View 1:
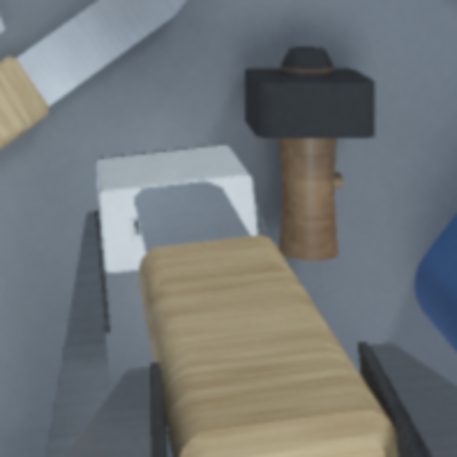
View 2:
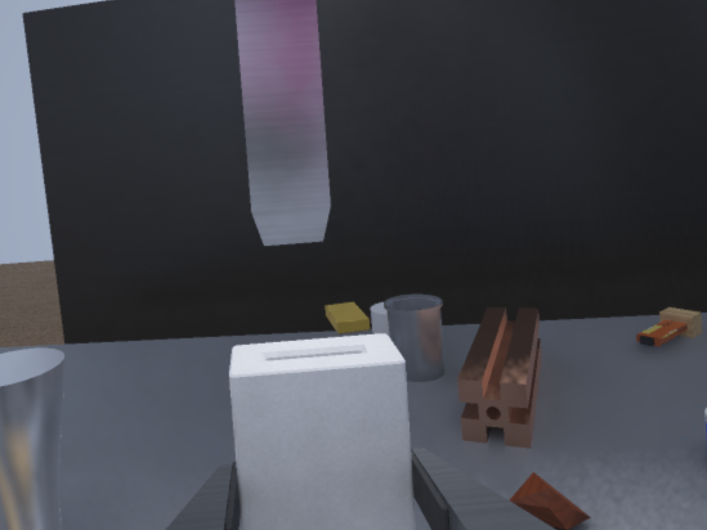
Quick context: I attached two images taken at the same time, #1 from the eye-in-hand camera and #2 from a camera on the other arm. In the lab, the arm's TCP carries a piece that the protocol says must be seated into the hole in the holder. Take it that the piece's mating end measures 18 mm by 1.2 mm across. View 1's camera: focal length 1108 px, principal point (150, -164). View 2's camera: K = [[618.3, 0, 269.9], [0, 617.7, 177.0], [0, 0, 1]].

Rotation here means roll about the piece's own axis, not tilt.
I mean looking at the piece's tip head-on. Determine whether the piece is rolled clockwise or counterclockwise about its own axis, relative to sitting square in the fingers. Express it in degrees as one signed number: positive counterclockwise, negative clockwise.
0
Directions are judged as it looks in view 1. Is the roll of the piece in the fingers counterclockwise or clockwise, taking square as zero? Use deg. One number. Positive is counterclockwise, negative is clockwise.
0
